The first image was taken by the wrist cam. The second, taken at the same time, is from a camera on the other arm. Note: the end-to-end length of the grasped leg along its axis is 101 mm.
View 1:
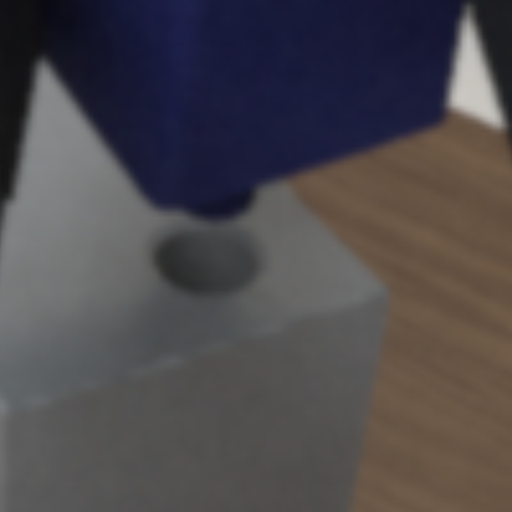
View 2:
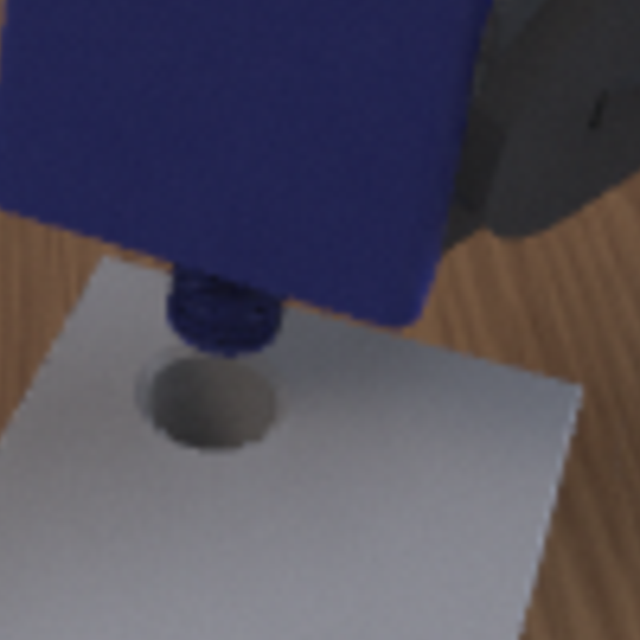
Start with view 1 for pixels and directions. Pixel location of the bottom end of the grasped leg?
x=210, y=192

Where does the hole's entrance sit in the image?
x=206, y=255

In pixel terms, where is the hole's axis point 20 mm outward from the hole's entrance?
x=225, y=71

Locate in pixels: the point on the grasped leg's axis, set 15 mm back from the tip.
x=227, y=60

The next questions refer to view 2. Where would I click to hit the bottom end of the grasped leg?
x=222, y=321

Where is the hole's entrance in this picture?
x=212, y=393

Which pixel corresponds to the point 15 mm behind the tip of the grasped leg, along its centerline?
x=255, y=140

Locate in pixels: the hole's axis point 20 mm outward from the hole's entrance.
x=234, y=175

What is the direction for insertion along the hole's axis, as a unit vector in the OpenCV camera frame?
[-0.06, 0.74, 0.67]

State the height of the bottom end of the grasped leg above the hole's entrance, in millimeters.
7.2

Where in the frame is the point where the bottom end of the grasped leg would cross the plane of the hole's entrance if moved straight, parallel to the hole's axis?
x=215, y=394

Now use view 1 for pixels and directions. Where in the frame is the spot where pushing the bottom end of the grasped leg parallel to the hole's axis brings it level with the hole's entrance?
x=204, y=255

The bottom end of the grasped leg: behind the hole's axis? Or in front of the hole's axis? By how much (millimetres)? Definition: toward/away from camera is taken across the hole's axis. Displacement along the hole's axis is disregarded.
0.1 mm in front

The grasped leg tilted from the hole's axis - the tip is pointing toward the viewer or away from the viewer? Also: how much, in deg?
6° away

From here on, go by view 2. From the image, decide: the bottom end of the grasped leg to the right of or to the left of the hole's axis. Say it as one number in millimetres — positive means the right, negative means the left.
0.2

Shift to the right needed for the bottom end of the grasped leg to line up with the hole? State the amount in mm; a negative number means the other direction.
-0.2
